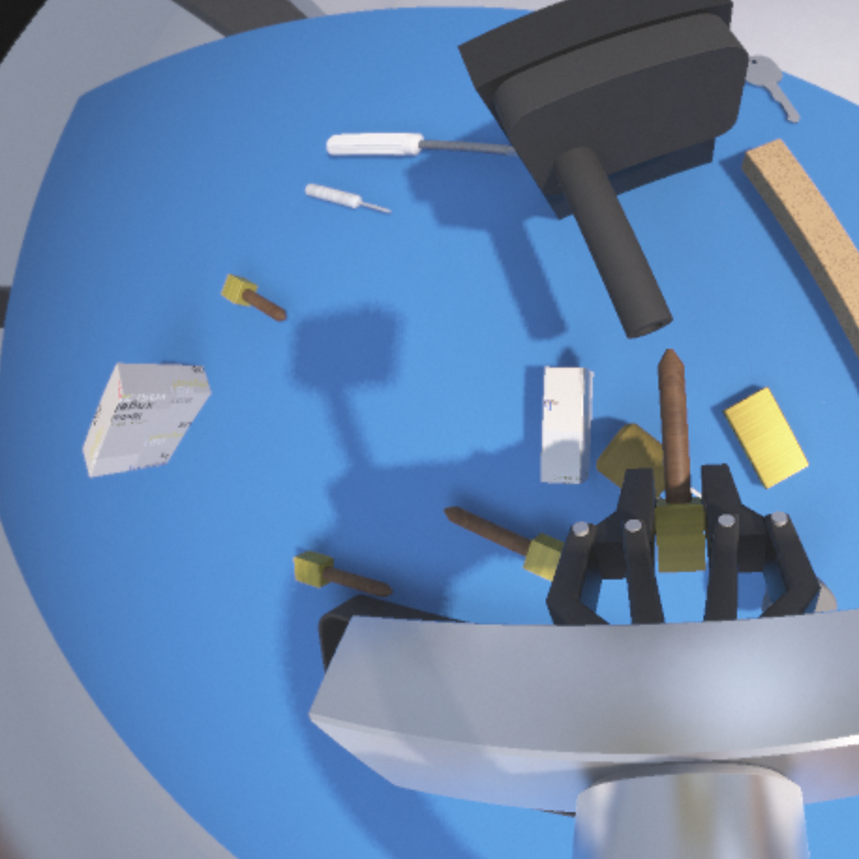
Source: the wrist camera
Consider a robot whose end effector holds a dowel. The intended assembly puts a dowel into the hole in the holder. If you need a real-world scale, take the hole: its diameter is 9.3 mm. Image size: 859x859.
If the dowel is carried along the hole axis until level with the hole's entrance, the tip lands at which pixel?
(660, 327)
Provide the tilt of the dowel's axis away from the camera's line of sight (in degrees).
82
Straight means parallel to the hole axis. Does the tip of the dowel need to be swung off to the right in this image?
No.
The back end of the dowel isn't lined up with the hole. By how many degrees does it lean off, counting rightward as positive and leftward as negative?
-19°
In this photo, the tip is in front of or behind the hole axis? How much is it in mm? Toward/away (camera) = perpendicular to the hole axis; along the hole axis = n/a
Unclear from this view: probably between 6 mm in front and 8 mm behind. A closer look or another angle would help.
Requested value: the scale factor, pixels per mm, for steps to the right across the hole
3.0
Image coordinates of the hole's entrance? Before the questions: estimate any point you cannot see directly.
(650, 328)
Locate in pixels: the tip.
(669, 349)
